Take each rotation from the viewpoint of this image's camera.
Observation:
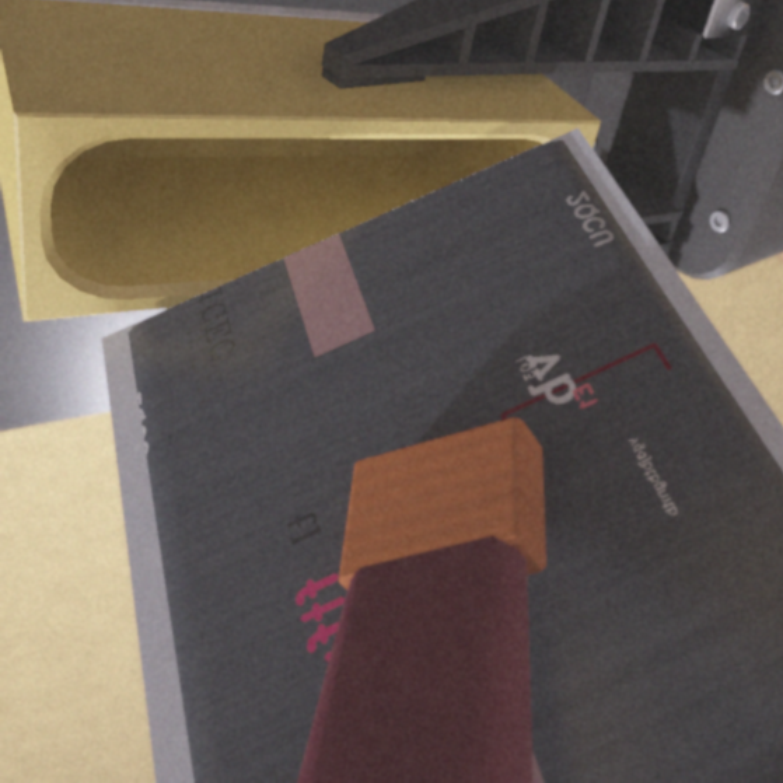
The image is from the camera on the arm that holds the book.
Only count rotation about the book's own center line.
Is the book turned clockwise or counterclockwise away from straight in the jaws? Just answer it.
clockwise
